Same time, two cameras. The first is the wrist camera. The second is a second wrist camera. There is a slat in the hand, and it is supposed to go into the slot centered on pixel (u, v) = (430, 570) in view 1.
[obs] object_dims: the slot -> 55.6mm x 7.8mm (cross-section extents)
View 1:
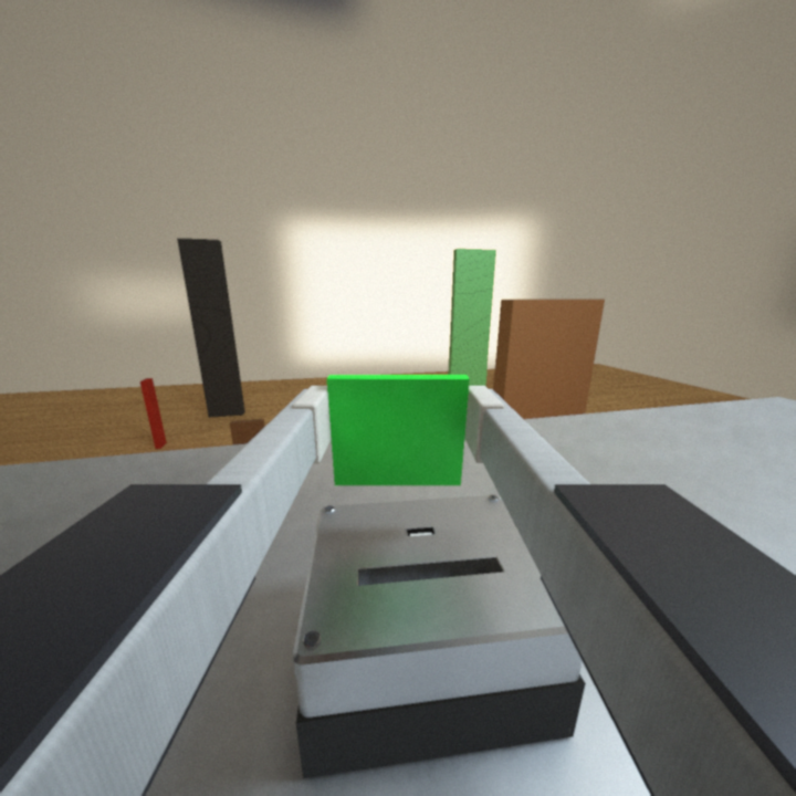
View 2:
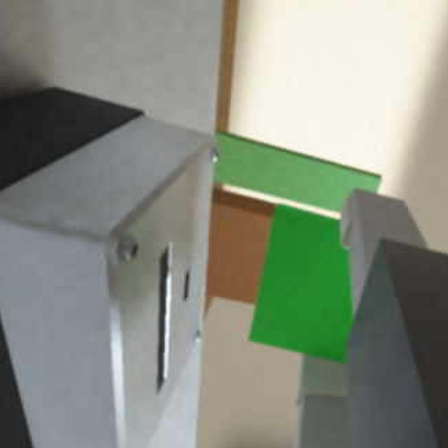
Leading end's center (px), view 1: (397, 482)
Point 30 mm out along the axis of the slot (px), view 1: (433, 502)
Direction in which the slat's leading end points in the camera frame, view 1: [0.00, 0.94, 0.34]
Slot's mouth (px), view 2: (163, 326)
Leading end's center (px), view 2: (262, 275)
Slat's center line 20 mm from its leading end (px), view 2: (317, 290)
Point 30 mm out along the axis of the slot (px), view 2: (260, 345)
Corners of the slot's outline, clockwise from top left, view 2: (170, 243), (165, 378), (157, 395), (160, 257)
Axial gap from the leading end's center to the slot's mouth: 24.7 mm
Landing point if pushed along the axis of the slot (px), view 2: (189, 259)
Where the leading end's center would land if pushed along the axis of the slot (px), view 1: (397, 530)
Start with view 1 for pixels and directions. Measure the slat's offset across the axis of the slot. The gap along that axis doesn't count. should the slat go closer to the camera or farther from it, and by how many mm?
closer to the camera, 21.6 mm
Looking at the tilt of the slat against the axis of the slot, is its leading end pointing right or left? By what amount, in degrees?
0.4° left
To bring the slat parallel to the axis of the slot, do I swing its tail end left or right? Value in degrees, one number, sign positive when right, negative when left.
-0.4
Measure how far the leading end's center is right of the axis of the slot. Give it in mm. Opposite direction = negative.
-14.0
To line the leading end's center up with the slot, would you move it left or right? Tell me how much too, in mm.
14.0 mm right
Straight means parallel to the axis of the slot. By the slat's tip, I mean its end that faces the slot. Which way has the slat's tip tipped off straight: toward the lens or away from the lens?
Away from the lens, by 3.3°.
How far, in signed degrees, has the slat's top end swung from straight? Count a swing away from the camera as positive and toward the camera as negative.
-3.3°
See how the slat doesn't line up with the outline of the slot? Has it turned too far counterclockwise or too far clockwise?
clockwise
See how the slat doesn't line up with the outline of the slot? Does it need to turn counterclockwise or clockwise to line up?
counterclockwise
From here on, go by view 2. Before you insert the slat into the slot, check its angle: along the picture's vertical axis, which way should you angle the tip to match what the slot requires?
Down
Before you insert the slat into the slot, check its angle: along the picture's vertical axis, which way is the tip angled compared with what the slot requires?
Up
